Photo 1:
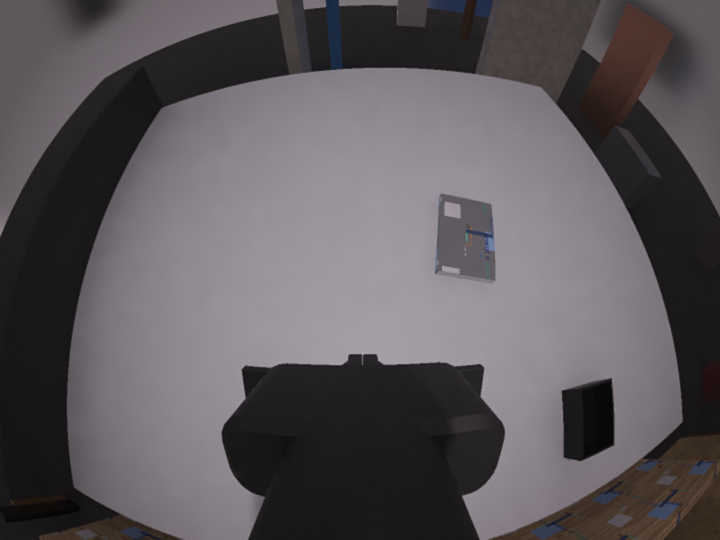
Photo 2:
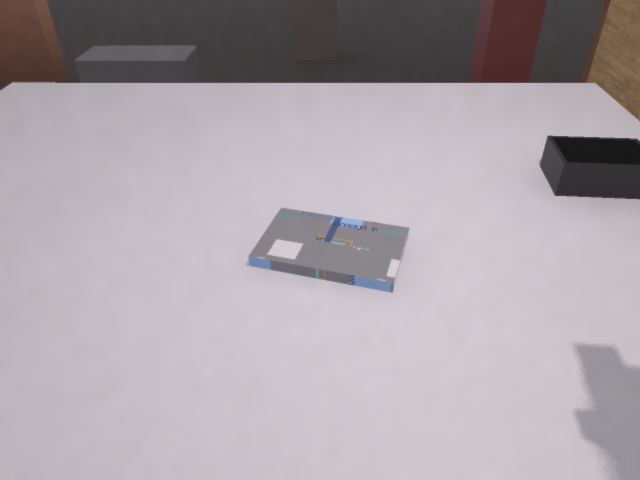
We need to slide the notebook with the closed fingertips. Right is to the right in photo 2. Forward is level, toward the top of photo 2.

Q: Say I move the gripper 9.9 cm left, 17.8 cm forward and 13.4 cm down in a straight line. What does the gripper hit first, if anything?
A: Nothing
